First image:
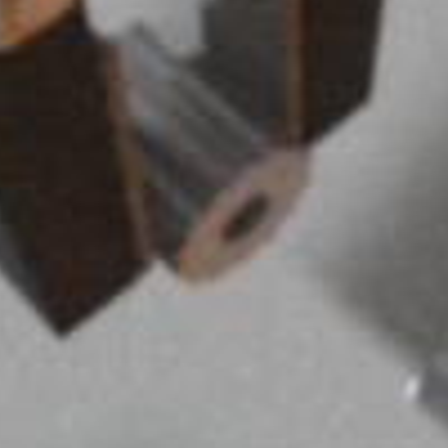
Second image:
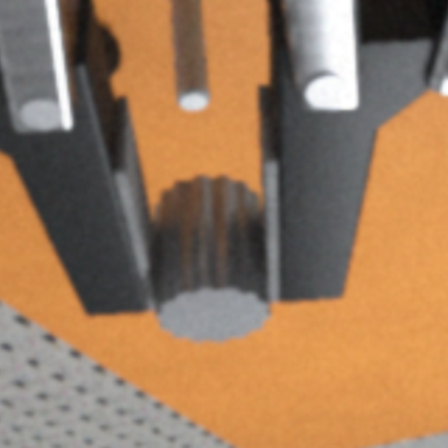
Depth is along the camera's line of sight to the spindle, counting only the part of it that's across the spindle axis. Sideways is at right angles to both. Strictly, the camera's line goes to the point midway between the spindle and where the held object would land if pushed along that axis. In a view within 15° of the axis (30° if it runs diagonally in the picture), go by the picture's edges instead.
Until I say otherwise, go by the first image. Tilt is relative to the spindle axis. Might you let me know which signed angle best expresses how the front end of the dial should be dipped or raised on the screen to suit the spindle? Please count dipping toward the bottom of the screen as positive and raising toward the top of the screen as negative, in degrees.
-3.2°
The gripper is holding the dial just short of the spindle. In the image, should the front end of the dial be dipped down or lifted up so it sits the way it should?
up
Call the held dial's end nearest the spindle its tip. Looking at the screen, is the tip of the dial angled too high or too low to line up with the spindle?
Too low
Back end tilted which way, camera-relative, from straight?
Toward the camera.
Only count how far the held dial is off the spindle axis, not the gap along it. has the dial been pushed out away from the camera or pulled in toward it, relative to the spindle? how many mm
pulled in toward the camera, 3 mm
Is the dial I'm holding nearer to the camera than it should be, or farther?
It's nearer than it should be.
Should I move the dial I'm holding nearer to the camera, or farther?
I should move it farther.
